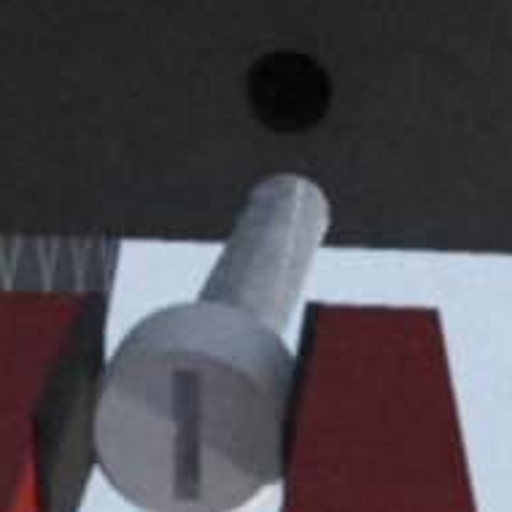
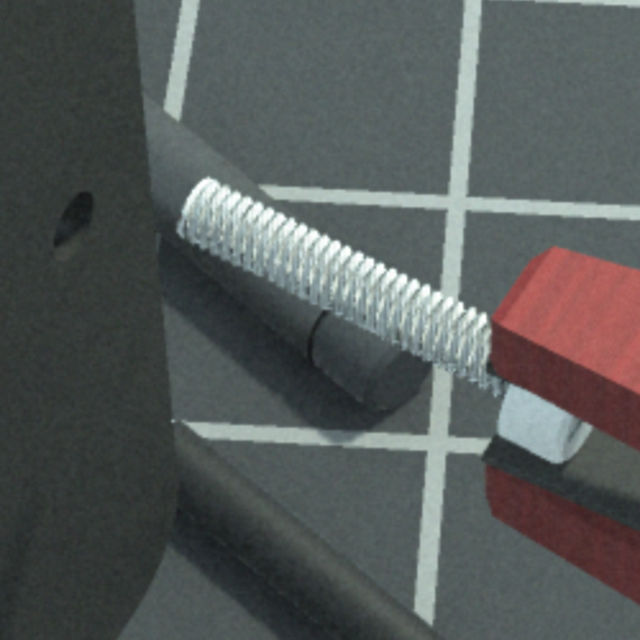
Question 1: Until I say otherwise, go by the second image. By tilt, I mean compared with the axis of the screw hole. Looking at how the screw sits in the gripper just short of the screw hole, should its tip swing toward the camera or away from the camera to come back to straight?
Its tip should swing 2° away from the camera.

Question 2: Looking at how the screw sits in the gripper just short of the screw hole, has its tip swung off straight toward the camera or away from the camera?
Its tip has swung 2° toward the camera.

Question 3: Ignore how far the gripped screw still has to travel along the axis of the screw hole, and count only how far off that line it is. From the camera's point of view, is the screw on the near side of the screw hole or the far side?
The far side.

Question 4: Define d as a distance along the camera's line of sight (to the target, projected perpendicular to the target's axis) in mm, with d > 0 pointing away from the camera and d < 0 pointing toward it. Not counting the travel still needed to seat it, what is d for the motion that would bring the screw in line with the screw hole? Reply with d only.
-3

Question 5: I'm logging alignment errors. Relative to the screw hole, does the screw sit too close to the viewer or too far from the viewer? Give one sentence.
It sits too far from the viewer.

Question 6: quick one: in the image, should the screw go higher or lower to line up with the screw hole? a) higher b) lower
b

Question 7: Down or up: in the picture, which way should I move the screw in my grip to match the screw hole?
down

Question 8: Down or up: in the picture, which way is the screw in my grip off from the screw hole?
up

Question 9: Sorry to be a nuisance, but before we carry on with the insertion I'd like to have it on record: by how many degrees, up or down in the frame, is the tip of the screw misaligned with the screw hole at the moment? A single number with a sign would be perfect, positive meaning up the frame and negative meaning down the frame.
+4°

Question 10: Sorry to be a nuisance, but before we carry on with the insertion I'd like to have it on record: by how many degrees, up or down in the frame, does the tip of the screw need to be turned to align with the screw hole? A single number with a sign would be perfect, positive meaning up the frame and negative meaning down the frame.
-4°
